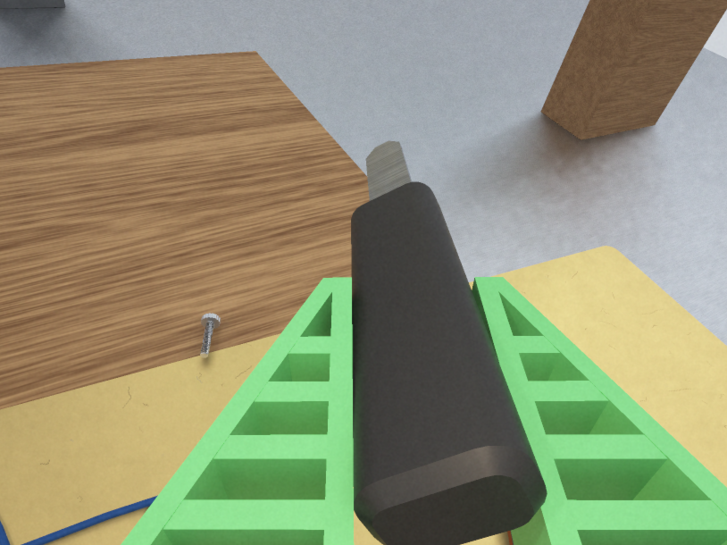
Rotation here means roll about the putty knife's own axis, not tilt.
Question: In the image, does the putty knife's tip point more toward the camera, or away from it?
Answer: away
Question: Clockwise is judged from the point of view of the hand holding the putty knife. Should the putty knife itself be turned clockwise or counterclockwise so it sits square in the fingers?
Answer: clockwise
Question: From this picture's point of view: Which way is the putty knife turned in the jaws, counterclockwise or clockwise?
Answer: counterclockwise
